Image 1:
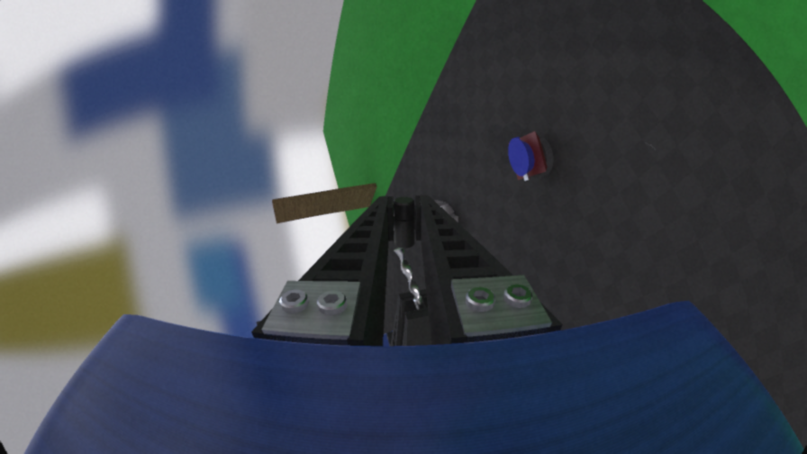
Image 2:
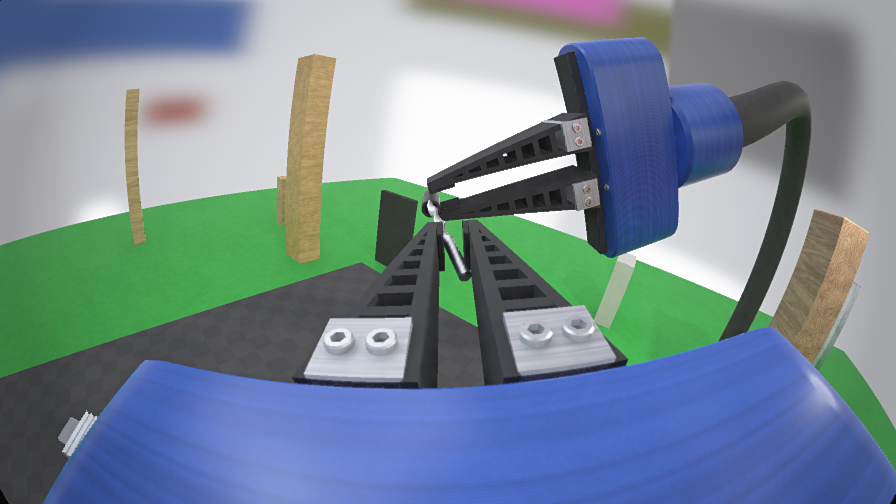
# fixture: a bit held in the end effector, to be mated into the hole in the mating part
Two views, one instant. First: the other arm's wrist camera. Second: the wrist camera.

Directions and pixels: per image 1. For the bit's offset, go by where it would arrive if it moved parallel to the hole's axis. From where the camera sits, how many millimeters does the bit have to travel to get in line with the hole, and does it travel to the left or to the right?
3 mm, to the right
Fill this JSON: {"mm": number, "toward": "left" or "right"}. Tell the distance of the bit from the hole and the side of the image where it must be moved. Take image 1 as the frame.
{"mm": 3, "toward": "right"}
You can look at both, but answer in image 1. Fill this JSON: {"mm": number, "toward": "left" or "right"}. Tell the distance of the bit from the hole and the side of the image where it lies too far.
{"mm": 3, "toward": "left"}
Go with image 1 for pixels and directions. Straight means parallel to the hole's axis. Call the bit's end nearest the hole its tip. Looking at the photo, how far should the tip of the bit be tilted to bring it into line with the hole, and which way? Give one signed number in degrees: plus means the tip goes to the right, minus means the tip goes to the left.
18.1°
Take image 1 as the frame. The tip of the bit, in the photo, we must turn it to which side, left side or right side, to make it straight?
right
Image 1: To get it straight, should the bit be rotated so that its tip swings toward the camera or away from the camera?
Toward the camera
